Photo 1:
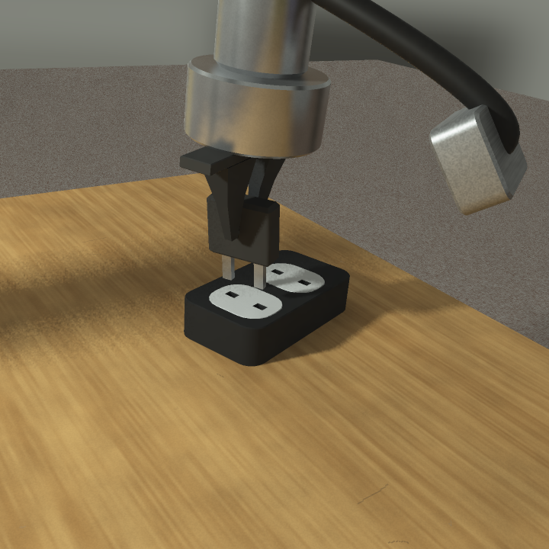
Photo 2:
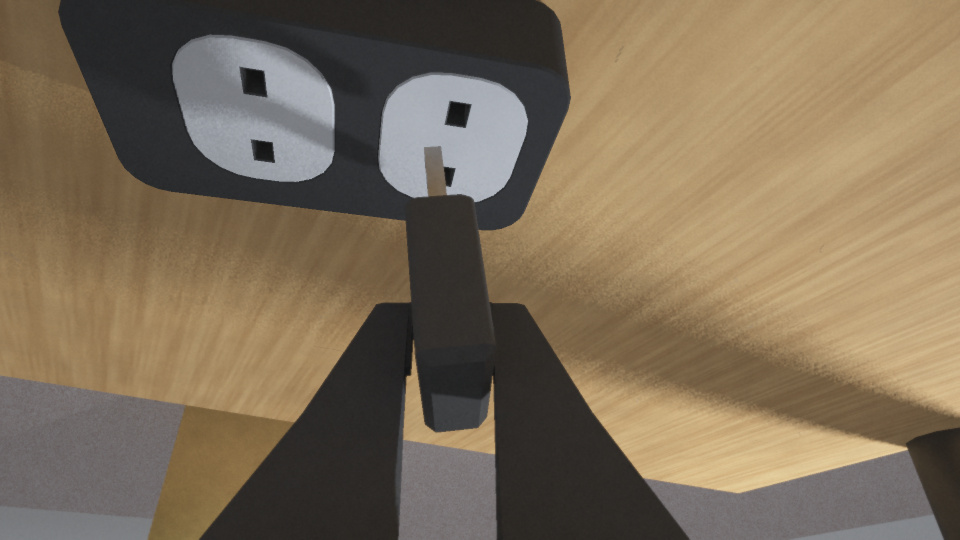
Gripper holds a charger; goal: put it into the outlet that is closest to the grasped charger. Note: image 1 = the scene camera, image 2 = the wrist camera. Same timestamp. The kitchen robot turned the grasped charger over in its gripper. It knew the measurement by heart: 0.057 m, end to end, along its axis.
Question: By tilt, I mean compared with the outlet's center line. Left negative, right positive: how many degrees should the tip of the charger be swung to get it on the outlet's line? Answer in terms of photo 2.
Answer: 7°

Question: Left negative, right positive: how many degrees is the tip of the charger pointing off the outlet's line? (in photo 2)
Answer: -7°

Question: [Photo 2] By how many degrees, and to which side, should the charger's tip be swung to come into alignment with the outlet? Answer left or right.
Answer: 7 degrees, right

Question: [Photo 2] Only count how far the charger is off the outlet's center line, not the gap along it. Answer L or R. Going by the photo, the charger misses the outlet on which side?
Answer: L

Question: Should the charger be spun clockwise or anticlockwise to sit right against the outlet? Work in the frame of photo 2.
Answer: clockwise

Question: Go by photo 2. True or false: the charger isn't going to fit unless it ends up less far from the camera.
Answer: True

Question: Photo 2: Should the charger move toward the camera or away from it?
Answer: toward

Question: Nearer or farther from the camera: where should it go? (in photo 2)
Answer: nearer
